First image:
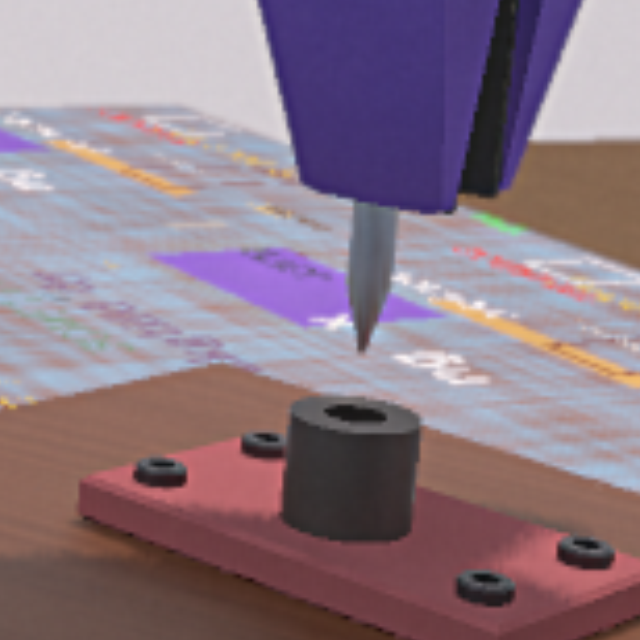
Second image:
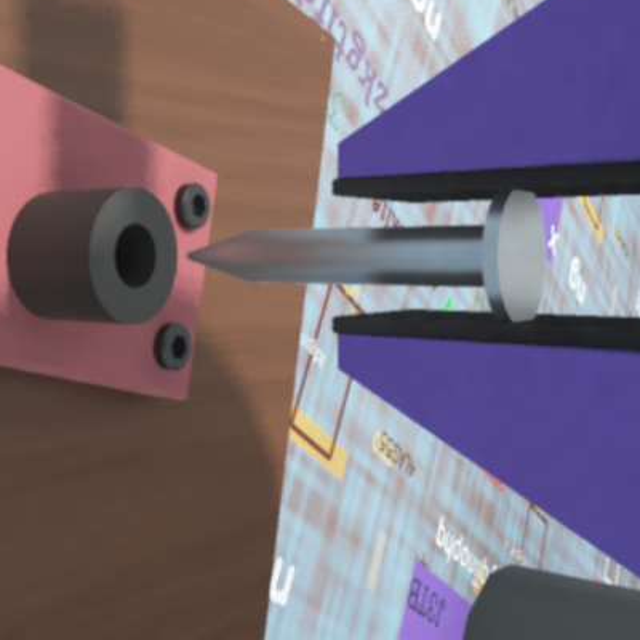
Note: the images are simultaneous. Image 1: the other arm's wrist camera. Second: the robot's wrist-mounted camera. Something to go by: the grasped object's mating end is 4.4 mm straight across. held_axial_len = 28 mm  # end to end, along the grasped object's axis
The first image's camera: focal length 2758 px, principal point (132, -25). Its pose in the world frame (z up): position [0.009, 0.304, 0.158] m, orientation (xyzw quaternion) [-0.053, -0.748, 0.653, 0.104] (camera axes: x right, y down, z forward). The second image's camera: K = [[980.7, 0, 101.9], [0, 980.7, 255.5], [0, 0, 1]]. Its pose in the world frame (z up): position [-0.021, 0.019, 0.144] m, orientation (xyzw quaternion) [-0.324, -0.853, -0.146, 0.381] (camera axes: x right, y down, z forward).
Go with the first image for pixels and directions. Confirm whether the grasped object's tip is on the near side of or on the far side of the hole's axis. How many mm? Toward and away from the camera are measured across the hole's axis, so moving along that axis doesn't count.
0 mm
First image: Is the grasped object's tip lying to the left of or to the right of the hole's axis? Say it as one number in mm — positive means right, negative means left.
0
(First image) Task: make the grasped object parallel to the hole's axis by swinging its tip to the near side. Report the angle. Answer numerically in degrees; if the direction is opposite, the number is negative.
0
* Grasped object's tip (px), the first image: (361, 352)
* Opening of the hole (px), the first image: (356, 414)
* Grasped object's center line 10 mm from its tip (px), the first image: (372, 248)
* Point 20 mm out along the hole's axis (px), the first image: (376, 207)
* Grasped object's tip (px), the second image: (188, 256)
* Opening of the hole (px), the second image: (135, 255)
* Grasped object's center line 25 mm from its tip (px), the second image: (478, 256)
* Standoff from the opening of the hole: 6 mm
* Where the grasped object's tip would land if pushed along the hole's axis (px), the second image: (135, 255)
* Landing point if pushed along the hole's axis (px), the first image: (355, 414)
